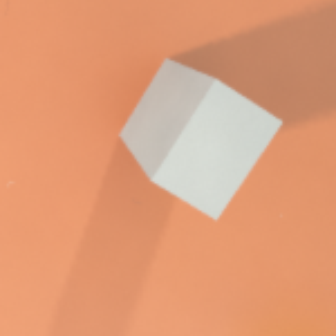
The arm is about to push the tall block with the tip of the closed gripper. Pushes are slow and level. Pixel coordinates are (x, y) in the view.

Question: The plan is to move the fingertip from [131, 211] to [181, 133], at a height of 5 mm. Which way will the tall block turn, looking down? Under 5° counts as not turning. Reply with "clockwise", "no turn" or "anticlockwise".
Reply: anticlockwise
